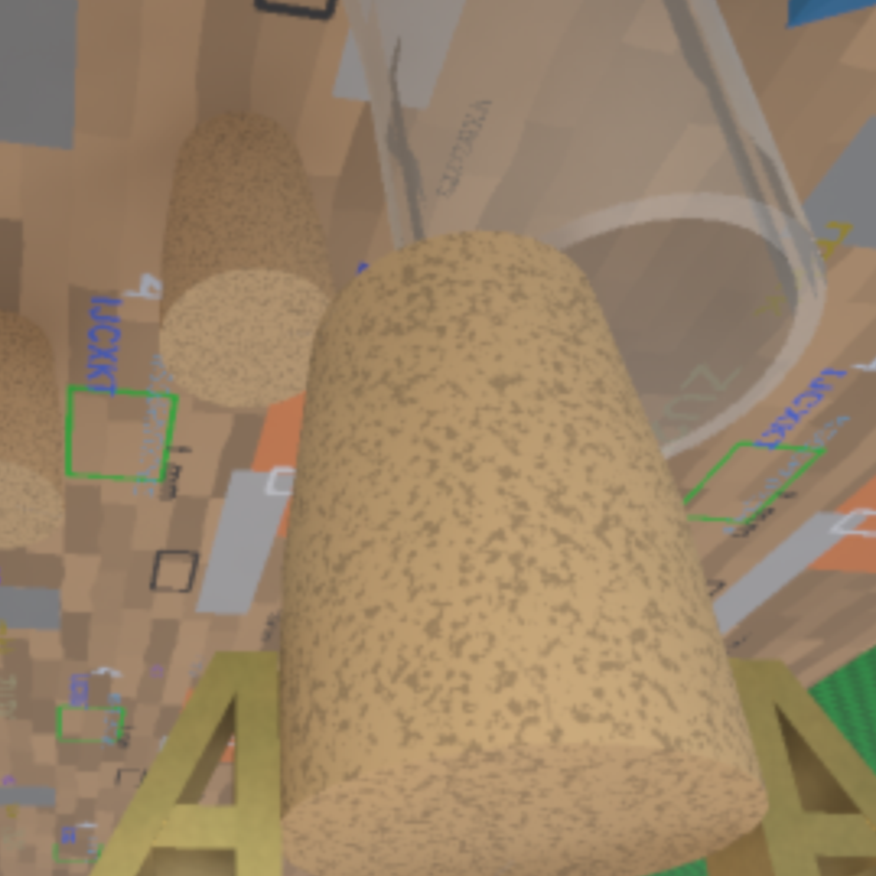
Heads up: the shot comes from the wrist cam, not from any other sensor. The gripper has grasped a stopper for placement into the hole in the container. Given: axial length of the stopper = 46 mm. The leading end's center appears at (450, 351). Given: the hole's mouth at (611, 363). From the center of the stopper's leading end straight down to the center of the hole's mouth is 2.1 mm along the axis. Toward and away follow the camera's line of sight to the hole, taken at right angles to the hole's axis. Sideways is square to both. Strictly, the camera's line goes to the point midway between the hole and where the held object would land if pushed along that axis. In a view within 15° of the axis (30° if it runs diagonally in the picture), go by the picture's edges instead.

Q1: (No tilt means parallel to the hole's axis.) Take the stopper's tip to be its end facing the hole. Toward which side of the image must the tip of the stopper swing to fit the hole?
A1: Left

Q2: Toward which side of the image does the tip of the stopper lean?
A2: Right

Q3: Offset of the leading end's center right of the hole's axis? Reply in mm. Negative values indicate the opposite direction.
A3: -13

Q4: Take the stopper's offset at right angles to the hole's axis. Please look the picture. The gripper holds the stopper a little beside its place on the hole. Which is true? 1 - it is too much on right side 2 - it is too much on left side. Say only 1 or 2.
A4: 2

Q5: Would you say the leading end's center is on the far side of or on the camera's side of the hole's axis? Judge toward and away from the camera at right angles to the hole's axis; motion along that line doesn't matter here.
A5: camera's side

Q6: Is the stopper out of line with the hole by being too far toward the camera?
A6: Yes

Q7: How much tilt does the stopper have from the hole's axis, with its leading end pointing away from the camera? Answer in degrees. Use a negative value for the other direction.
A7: 1.5

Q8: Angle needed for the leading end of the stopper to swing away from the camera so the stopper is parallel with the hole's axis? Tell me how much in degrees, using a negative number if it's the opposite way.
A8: -1.5

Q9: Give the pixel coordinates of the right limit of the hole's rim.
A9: (797, 304)

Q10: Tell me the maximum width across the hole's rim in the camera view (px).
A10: 374 px

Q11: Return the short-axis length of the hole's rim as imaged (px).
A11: 220 px

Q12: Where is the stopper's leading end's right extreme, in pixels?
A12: (596, 306)

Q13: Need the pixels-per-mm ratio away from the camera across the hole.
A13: 7.0

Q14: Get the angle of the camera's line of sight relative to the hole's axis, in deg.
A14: 50.1°

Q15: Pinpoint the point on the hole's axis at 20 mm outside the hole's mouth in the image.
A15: (659, 538)

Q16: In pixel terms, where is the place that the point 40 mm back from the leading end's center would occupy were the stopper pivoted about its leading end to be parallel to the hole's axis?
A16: (526, 763)

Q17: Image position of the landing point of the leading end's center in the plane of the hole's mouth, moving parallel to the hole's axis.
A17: (447, 333)
